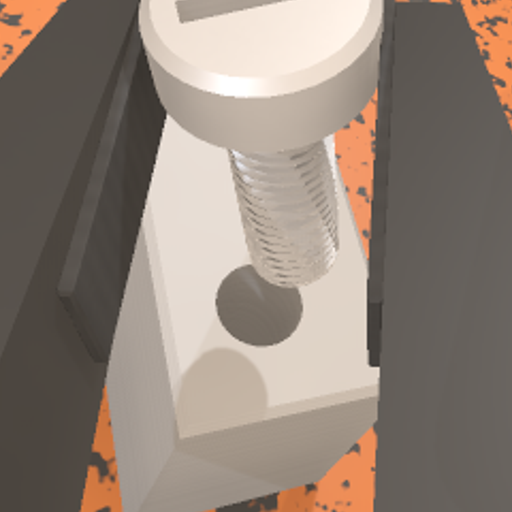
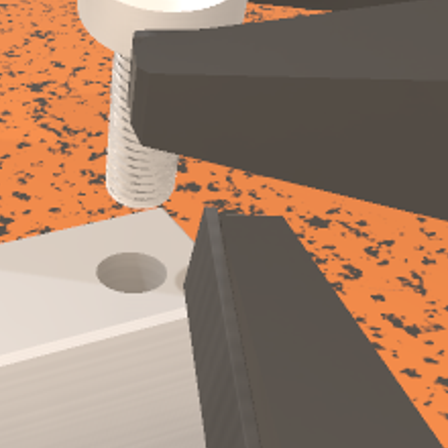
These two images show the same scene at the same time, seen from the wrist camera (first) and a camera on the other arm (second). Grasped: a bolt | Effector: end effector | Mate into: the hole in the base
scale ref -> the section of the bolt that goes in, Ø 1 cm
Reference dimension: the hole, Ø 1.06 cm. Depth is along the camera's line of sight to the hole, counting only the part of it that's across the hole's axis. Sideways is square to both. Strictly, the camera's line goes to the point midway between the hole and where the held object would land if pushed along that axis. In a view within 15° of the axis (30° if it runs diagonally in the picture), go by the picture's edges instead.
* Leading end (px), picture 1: (294, 248)
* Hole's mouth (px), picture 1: (259, 304)
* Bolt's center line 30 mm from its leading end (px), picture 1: (271, 71)
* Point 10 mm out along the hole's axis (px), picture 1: (282, 265)
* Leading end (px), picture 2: (139, 183)
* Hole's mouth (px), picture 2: (131, 272)
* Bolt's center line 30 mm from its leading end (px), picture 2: (159, 15)
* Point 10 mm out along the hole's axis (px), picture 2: (133, 215)
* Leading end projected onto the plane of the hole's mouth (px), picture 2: (136, 272)
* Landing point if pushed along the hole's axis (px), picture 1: (258, 309)

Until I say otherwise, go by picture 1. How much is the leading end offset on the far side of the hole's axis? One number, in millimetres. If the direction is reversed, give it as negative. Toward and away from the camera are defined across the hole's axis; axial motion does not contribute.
-0.7

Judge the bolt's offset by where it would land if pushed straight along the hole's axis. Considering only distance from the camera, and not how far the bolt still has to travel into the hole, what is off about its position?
It is too close to the camera

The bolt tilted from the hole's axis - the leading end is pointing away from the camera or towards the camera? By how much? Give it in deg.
Away, 8°

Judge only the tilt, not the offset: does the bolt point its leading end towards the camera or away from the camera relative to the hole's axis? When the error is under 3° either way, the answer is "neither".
Away

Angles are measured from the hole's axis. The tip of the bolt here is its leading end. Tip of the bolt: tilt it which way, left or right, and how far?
18° to the left

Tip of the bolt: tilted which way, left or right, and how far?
18° to the right

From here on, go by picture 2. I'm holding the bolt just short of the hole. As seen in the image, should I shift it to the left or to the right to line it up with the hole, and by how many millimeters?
To the left, 0.7 mm

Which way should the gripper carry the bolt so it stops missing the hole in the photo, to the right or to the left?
It should carry it to the left.
